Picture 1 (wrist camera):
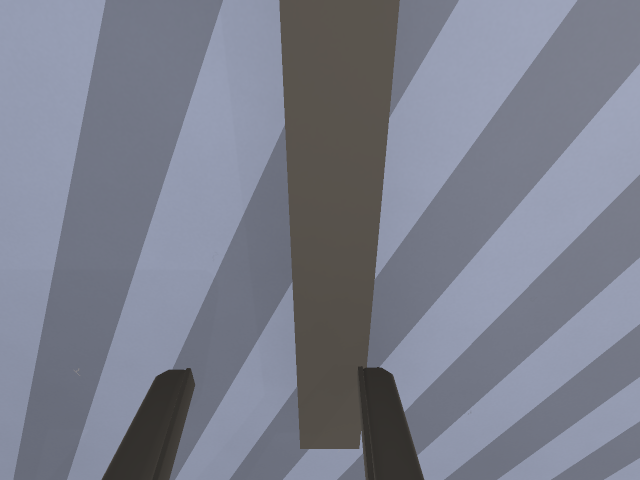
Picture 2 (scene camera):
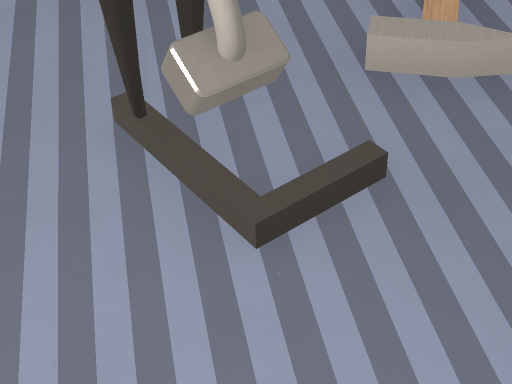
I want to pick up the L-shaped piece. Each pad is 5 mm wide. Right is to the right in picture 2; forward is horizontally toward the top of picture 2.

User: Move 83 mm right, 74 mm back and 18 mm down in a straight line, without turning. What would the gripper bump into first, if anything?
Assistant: The L-shaped piece
